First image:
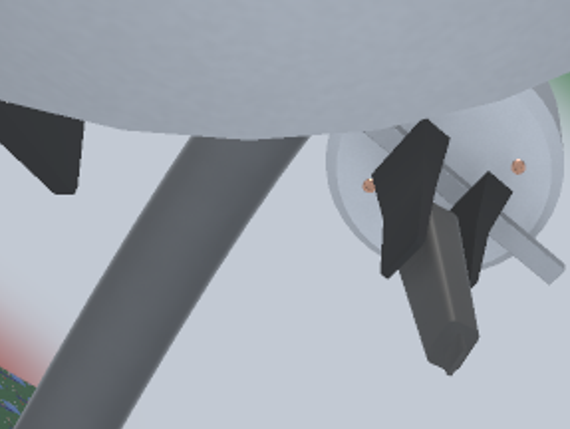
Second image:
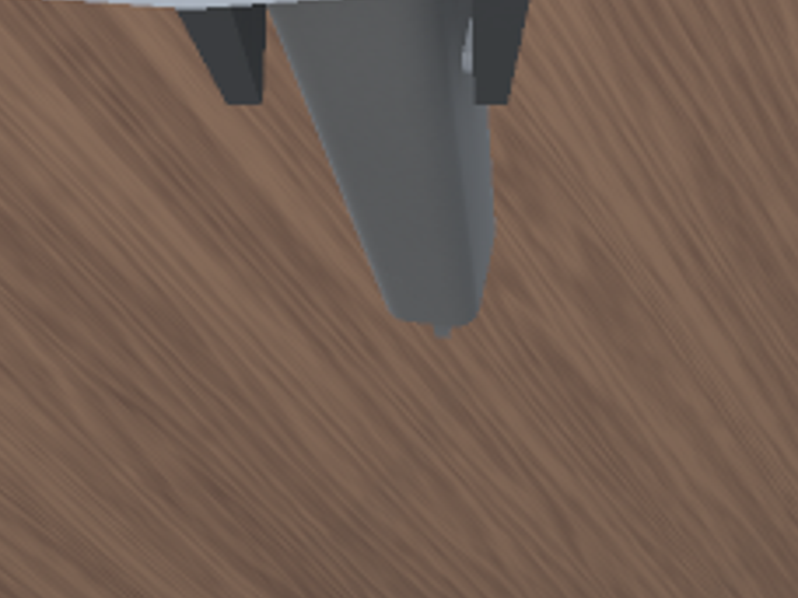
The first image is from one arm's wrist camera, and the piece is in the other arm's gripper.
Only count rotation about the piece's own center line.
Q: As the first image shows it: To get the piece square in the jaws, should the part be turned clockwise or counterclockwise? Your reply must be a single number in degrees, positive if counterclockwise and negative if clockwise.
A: -10
